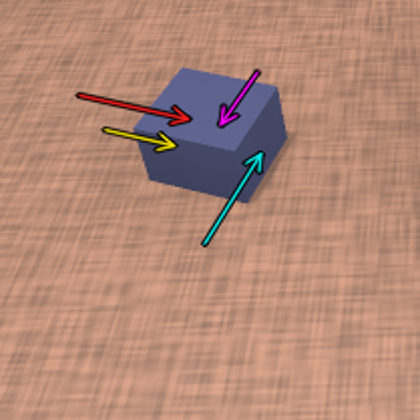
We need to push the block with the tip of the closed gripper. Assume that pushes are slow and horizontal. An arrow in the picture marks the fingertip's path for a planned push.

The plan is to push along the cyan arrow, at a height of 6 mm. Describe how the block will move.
It slides, and turns counterclockwise by about 45° (seen from above).
